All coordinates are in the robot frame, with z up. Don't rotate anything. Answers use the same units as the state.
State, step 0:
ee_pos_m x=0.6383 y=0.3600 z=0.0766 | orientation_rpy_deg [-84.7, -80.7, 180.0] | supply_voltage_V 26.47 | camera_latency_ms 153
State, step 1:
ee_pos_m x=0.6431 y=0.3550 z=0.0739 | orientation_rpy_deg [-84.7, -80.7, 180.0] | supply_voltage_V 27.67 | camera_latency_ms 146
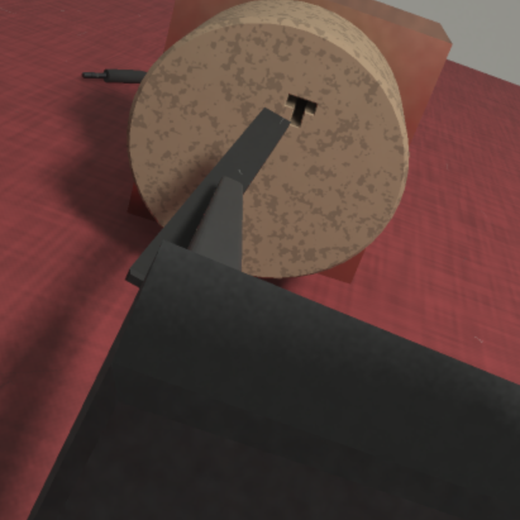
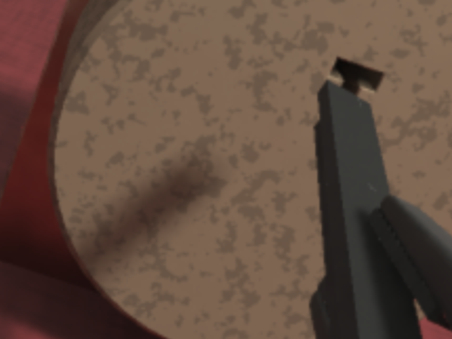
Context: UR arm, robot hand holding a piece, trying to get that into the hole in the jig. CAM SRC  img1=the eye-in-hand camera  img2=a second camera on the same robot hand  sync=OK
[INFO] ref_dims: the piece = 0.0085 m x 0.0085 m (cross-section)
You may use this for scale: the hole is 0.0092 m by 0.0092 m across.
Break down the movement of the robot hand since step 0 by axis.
x=0.0048 y=-0.0050 z=-0.0027
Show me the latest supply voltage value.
27.67 V
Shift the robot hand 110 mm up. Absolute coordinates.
x=0.6431 y=0.3550 z=0.1839
